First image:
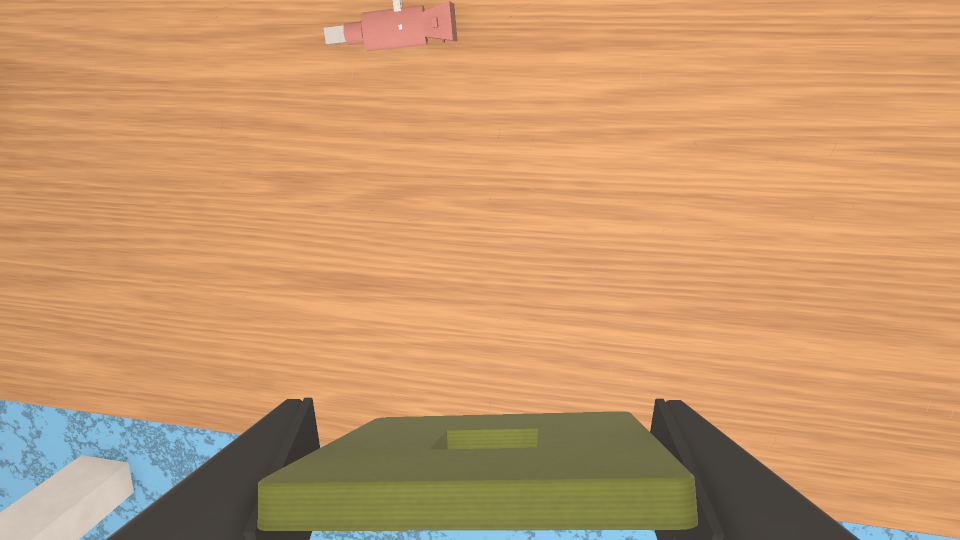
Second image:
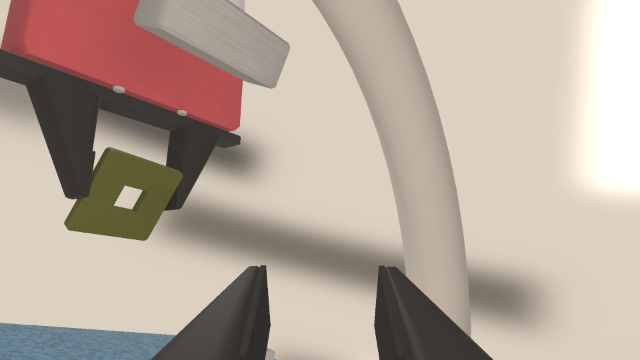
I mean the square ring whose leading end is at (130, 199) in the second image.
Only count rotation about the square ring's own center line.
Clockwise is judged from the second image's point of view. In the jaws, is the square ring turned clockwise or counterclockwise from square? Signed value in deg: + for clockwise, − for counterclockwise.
6

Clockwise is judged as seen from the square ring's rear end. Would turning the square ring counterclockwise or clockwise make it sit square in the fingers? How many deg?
clockwise, 6°

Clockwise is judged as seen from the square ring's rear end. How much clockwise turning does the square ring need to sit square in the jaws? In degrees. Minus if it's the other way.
6

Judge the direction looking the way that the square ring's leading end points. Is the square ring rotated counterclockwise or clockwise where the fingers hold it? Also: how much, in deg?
counterclockwise, 6°
